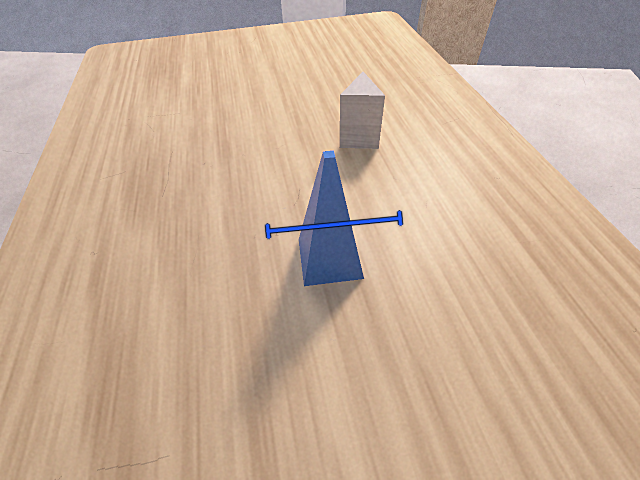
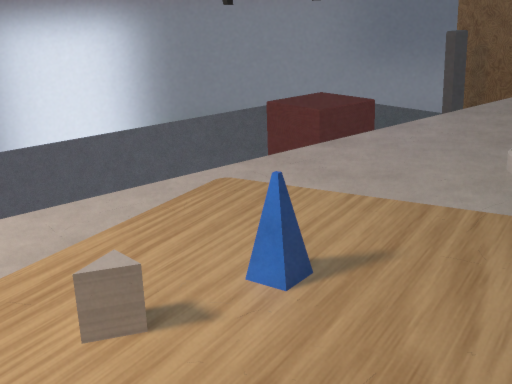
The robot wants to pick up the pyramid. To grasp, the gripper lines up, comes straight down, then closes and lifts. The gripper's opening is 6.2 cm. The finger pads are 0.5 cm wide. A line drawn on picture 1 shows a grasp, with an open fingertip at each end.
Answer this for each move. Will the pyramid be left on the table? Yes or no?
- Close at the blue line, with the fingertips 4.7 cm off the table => Yes
